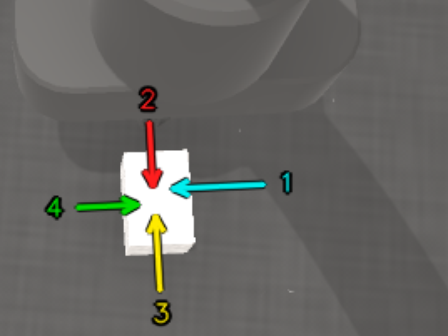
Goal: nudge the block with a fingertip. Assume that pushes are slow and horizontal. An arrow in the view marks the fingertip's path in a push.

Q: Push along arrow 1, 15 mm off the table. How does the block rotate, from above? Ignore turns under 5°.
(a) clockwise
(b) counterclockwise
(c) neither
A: b
